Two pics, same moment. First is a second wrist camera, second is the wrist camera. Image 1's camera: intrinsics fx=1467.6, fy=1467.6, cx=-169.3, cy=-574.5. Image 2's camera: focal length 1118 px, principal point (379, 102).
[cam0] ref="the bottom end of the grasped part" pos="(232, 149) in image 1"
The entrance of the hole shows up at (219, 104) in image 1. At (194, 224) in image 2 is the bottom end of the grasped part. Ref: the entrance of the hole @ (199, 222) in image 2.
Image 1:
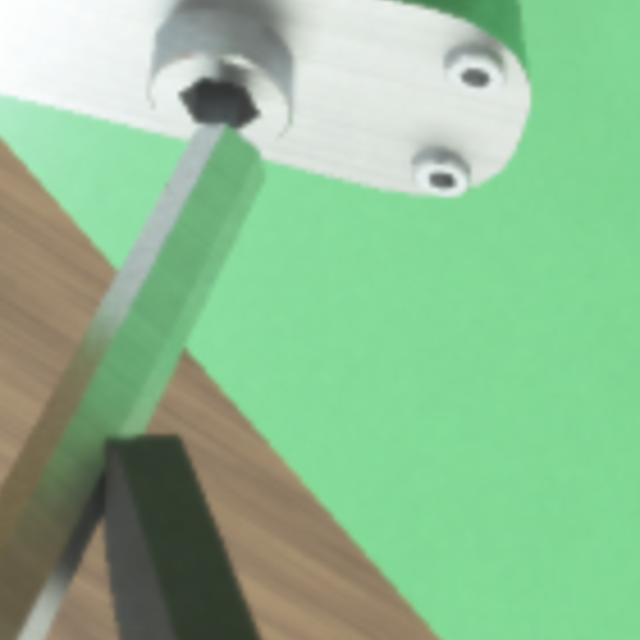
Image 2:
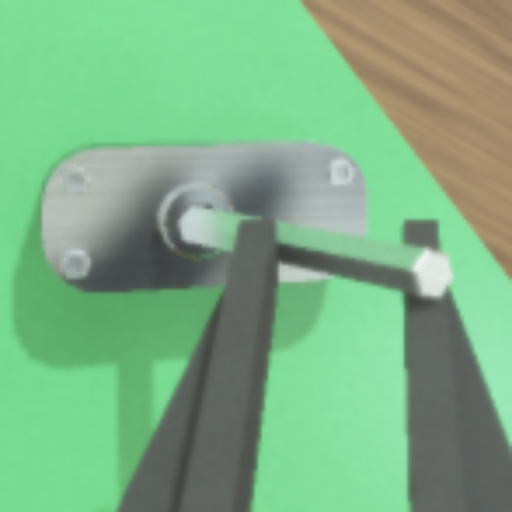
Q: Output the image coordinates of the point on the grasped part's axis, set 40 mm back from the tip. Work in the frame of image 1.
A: (11, 579)
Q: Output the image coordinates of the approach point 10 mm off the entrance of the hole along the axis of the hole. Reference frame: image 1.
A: (211, 204)
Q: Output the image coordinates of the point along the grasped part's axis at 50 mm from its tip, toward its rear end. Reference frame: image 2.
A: (367, 260)
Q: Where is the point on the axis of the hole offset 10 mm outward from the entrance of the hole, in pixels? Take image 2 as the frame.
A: (209, 229)
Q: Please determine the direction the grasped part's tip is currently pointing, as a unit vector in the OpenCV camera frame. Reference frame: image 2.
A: [-0.61, -0.01, 0.80]
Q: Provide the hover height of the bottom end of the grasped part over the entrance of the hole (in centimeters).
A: 0.41 cm
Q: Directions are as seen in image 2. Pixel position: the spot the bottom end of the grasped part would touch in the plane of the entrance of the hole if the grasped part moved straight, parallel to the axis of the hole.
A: (191, 221)
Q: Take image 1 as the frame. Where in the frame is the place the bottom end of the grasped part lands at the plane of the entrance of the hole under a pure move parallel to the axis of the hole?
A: (235, 109)
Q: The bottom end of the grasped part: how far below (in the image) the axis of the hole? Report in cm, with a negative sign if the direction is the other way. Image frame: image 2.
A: -0.02
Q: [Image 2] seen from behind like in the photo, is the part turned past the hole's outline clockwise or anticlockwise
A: clockwise
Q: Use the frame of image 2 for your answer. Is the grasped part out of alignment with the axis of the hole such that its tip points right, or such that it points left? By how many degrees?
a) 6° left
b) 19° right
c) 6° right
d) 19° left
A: d
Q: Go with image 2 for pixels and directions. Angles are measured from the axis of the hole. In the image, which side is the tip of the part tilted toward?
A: Left
